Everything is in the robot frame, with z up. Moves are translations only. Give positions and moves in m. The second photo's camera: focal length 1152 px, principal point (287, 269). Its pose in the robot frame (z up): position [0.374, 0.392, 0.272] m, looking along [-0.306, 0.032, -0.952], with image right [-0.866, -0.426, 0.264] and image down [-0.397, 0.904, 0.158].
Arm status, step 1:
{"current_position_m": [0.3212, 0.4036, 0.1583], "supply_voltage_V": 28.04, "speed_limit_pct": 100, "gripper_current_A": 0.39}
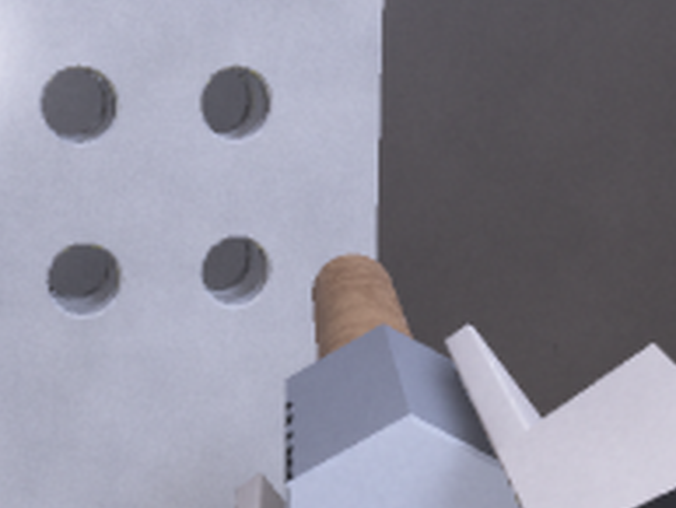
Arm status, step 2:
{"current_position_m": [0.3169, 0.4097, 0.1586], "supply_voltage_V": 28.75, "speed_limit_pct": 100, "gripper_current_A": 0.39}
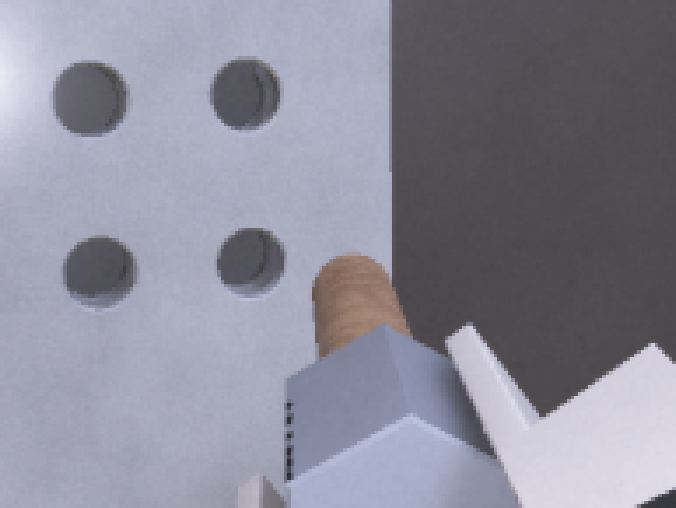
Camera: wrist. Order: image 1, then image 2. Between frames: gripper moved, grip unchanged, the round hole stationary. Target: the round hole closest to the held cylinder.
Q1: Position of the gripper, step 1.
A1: [0.3212, 0.4036, 0.1583]
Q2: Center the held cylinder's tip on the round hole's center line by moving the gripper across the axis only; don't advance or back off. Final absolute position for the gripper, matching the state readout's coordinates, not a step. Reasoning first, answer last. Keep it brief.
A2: Now at [0.3169, 0.4097, 0.1586]
Move by [0.0009, 0.0051, 0.0000]
x: 0.3169 + 0.0009 = 0.3178
y: 0.4097 + 0.0051 = 0.4148
z: 0.1586 + 0.0000 = 0.1586
=> [0.3178, 0.4148, 0.1586]
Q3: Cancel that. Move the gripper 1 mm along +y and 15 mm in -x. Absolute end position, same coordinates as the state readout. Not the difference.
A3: [0.3019, 0.4107, 0.1586]
